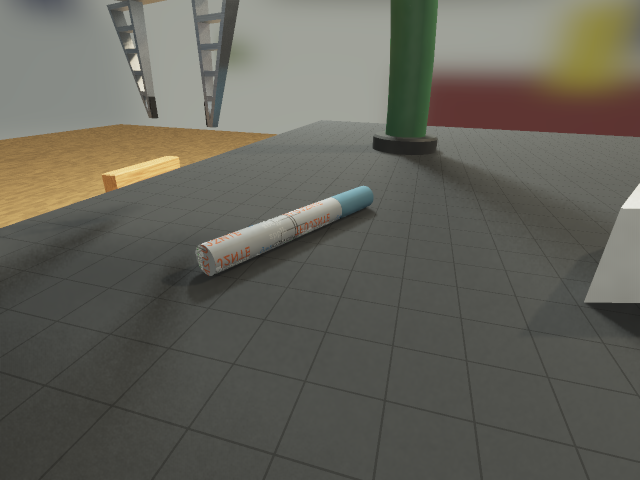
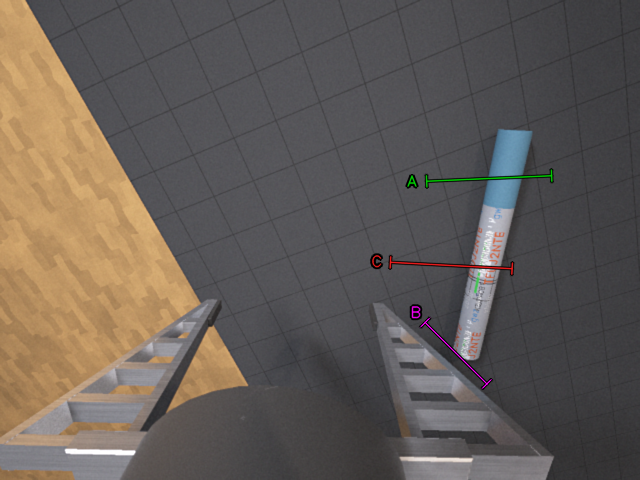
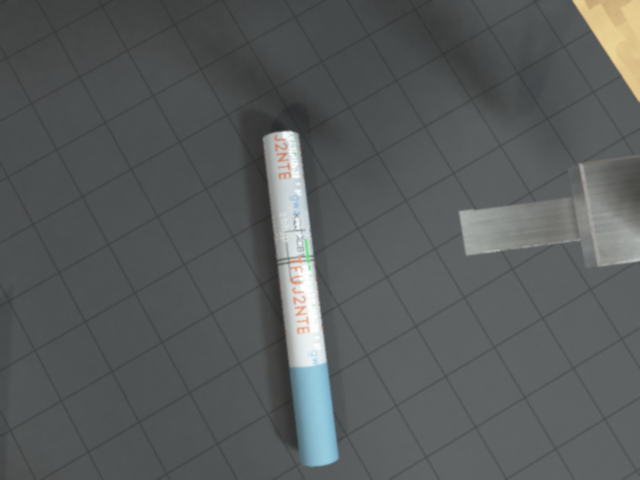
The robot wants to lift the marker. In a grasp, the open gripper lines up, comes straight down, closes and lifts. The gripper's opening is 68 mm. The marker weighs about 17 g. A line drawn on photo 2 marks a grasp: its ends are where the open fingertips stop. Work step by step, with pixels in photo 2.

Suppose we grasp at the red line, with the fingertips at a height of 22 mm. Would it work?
Open fingertips: (390, 262) and (512, 268)
Way in: clear.
Between the pads: nothing. They close 6 mm short of it.
Answer: No.
